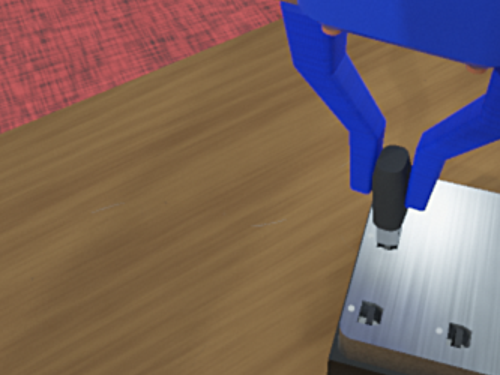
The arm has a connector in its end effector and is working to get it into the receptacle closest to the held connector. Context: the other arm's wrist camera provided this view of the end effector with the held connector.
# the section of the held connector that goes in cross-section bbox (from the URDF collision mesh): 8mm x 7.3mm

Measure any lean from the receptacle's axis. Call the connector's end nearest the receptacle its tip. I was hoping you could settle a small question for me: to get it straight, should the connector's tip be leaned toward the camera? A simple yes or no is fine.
No

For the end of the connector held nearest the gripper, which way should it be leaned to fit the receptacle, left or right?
right

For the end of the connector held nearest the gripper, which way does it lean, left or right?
left

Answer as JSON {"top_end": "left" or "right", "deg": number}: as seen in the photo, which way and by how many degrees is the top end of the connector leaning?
{"top_end": "left", "deg": 5}
